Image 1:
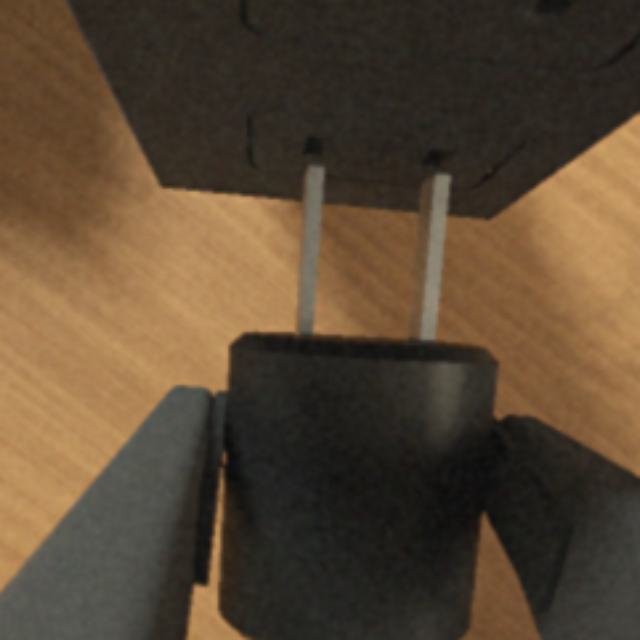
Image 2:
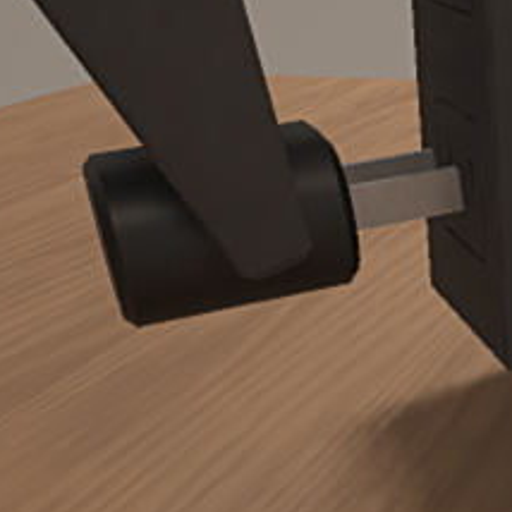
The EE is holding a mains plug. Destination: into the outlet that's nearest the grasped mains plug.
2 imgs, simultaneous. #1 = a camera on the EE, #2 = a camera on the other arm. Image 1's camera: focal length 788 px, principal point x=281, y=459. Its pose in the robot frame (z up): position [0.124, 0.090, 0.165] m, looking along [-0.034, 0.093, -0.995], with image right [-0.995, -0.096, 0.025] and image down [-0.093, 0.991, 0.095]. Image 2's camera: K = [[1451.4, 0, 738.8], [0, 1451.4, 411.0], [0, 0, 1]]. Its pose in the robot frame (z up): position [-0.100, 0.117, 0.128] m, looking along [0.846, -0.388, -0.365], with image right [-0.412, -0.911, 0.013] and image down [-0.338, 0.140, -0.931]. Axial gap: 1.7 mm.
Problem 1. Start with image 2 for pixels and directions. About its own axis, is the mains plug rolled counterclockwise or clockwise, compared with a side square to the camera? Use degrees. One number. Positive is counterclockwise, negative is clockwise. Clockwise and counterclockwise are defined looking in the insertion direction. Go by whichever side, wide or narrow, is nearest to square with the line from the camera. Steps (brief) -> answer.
Across its leading end, its midline runs from x=445, y=157 to x=451, y=198
Square to the camera, that would run from x=444, y=157 to x=453, y=199
So it's rolled about 15° clockwise
Final answer: -15

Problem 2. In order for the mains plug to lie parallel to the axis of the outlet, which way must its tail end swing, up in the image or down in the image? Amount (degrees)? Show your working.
Leading end at x=448, y=178
30 mm back along its center line: x=245, y=216
If it were straight, that would be at x=240, y=194
The difference has a component of 21.5 px down in the image
At about 7.13 px/mm, that's 21.5 / 7.13 = 3.0 mm
Its tail end leans asin(3.0 / 30) = 6° that way, so its leading end points up in the image
Final answer: Up, 6 deg

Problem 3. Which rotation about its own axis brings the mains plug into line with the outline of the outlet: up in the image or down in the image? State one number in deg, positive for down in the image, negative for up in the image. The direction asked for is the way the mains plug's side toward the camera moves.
-1
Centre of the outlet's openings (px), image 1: x=375, y=155
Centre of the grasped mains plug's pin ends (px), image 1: x=375, y=172
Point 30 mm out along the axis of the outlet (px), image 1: x=346, y=443
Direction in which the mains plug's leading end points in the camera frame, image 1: [0.06, -0.98, -0.19]
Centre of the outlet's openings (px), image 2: x=459, y=177
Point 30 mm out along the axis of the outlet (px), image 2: x=253, y=193
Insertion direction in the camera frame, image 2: [0.91, -0.14, 0.39]
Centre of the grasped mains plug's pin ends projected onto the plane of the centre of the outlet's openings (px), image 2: x=460, y=177
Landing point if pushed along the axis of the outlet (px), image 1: x=376, y=155
